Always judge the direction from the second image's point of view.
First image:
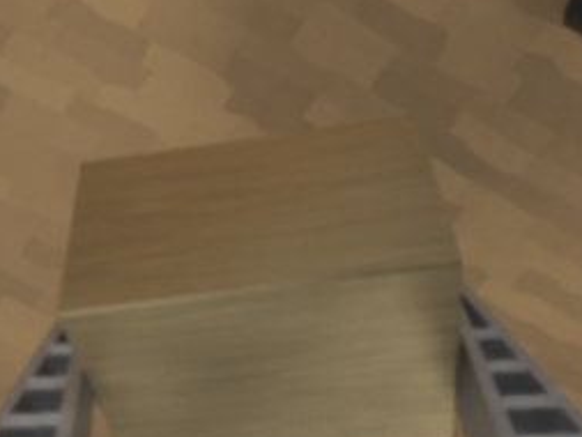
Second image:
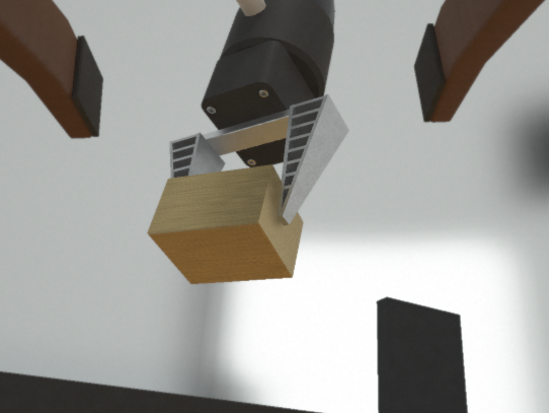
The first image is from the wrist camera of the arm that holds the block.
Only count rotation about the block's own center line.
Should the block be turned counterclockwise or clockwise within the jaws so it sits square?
Counterclockwise
